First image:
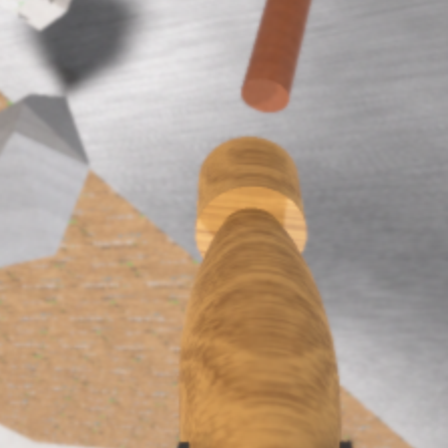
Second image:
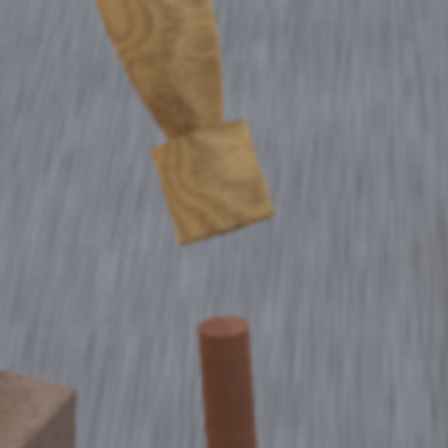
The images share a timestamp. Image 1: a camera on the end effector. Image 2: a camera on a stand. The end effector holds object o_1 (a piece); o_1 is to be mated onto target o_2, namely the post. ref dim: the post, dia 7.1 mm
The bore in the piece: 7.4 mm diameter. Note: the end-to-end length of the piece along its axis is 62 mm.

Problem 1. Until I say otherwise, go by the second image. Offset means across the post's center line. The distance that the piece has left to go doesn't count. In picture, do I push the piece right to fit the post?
No
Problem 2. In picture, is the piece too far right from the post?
Yes
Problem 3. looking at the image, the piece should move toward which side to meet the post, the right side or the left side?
the left side
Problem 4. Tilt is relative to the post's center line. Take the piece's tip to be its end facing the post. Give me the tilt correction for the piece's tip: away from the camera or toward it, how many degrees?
Away from the camera, 24°
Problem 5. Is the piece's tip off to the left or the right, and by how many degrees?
The right, 14°
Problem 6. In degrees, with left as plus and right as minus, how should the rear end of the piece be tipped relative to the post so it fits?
-14°
